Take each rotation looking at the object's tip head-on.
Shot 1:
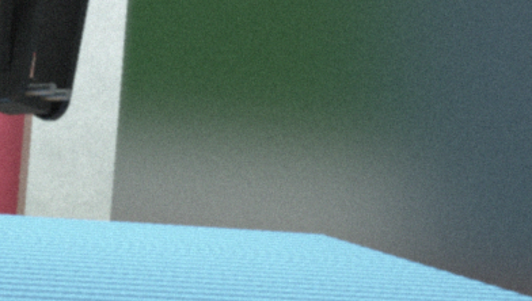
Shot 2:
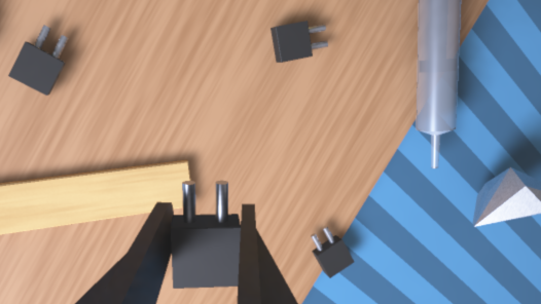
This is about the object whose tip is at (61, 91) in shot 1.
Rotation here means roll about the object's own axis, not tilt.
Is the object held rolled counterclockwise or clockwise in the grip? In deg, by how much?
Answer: 5° counterclockwise

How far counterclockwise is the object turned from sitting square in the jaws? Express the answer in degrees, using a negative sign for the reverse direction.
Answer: 5
